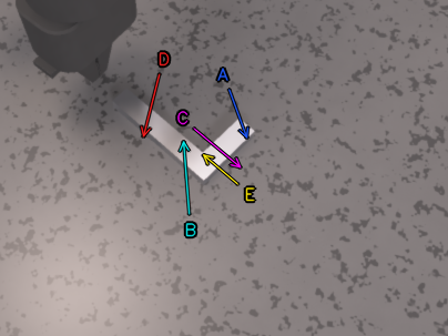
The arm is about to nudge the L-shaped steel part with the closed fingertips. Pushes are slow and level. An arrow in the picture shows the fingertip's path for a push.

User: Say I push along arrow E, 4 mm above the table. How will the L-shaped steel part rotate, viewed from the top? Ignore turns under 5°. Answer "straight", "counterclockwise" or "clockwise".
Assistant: straight
